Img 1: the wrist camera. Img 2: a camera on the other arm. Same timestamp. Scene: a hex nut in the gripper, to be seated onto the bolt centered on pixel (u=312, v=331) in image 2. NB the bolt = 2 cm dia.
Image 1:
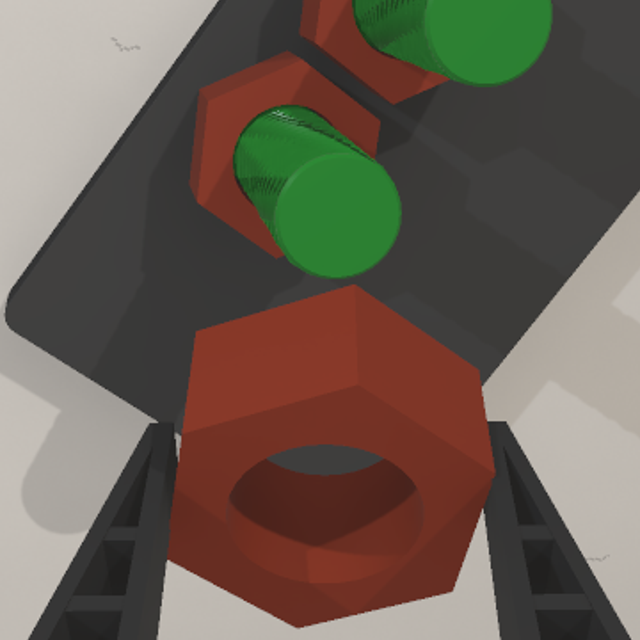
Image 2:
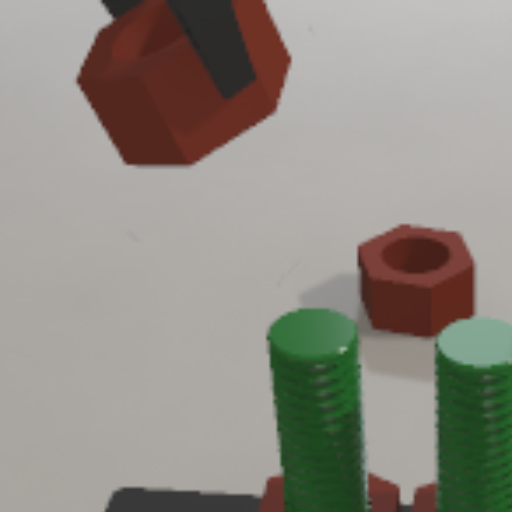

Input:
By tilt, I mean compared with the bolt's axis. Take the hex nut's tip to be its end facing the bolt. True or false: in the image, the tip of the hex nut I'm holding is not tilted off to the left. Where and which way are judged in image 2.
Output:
True

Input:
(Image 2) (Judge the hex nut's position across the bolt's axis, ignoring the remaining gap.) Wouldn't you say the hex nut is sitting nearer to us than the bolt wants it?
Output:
No

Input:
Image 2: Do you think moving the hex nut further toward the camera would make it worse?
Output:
No

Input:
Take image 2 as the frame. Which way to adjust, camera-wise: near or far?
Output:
Near.

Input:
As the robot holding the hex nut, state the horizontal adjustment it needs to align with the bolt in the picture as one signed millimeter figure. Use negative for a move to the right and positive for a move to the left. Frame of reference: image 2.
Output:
-15.6 mm
